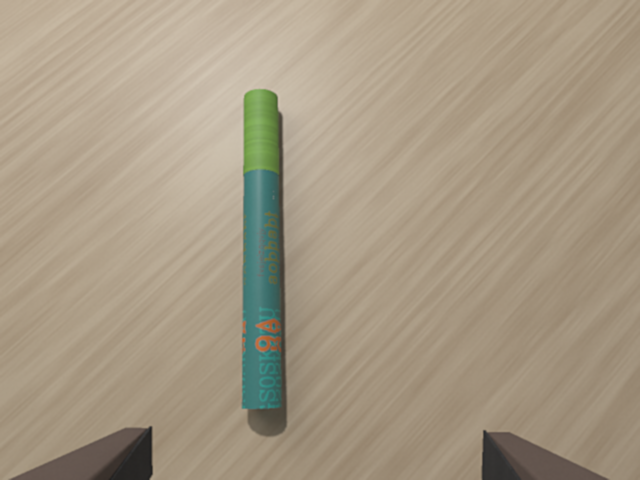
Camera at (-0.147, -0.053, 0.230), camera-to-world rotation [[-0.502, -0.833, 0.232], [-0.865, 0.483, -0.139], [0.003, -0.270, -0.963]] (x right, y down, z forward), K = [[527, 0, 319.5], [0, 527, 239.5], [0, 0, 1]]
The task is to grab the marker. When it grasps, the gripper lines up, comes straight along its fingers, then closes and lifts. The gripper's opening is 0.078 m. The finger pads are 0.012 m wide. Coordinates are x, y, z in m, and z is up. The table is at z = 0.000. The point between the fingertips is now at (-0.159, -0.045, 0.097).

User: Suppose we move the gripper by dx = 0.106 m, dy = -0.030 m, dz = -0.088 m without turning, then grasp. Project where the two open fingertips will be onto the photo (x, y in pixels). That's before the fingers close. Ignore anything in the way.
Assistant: (171, 176) and (343, 178)

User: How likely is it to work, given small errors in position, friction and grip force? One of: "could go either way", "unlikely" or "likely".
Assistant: likely
